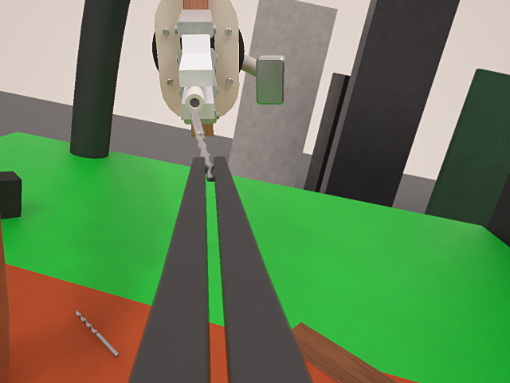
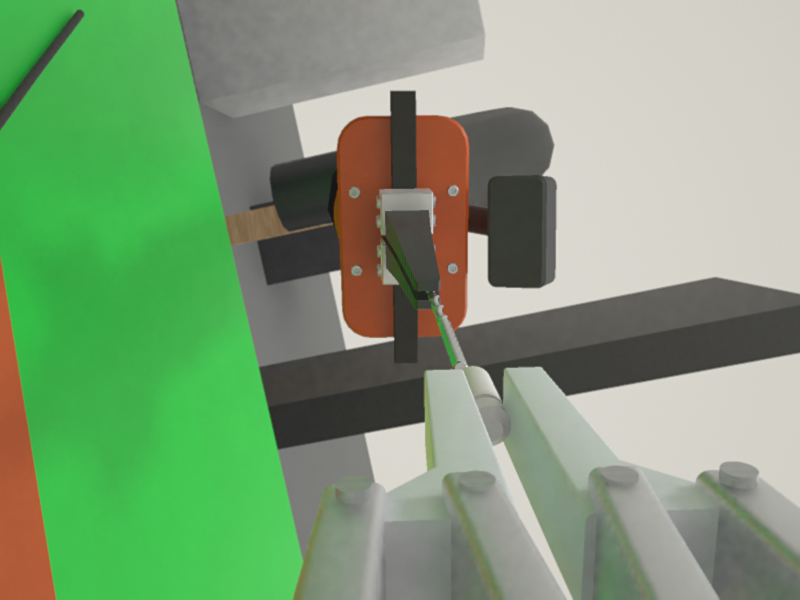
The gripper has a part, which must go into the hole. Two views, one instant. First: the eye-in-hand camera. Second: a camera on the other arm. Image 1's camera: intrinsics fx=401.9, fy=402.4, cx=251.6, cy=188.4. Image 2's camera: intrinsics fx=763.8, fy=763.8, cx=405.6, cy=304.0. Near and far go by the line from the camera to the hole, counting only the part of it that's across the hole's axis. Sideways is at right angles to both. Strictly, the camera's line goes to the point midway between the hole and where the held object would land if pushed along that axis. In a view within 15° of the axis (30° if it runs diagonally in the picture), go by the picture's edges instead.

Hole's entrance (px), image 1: (194, 103)
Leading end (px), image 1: (193, 112)
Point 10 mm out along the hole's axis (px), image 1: (194, 109)
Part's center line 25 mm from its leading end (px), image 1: (199, 134)
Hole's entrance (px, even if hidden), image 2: (472, 384)
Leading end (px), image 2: (460, 368)
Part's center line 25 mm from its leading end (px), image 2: (445, 327)
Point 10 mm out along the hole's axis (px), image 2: (465, 368)
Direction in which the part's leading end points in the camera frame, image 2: [0.09, 0.34, -0.94]
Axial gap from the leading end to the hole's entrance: 11.3 mm
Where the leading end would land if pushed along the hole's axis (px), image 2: (467, 385)
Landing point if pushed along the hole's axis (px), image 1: (194, 105)

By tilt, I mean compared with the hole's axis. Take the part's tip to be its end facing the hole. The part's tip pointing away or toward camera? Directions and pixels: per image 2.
away
